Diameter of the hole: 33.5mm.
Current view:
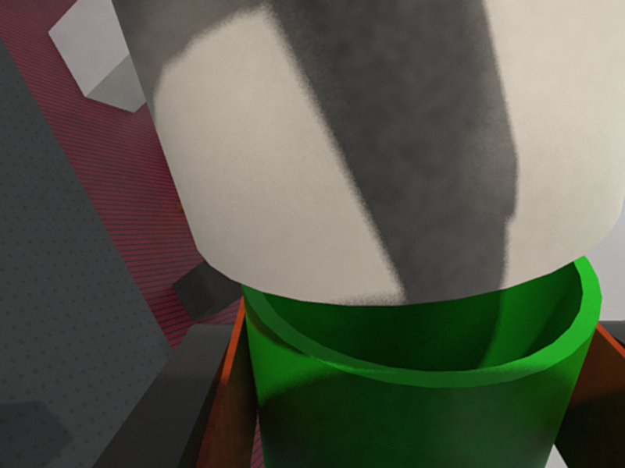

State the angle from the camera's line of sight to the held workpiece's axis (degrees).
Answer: 67°
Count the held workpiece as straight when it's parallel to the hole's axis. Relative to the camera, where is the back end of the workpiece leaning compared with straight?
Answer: Away from the camera
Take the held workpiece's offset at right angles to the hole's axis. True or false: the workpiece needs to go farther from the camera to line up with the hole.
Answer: True
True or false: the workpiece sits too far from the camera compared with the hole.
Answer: False
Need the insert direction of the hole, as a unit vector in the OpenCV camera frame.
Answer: [0.02, 0.86, 0.52]
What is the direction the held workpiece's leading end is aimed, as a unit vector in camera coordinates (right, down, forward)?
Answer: [0.14, 0.88, 0.45]
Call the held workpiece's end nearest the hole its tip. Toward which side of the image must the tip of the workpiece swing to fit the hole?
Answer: Left
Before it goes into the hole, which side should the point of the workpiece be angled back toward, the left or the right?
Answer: It should be angled back toward the left.
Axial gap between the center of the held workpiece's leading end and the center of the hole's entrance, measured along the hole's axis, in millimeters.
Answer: 12.4 mm
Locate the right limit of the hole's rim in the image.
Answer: (577, 268)
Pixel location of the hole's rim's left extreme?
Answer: (262, 242)
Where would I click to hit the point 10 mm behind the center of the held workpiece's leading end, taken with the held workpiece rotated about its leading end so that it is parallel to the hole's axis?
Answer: (398, 56)
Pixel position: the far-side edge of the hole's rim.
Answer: (413, 188)
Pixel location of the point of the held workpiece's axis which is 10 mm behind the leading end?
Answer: (379, 56)
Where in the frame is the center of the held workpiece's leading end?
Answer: (390, 187)
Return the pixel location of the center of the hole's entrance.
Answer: (410, 254)
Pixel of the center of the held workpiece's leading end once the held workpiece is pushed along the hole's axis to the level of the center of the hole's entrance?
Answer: (382, 308)
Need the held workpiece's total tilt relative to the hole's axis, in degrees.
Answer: 8°
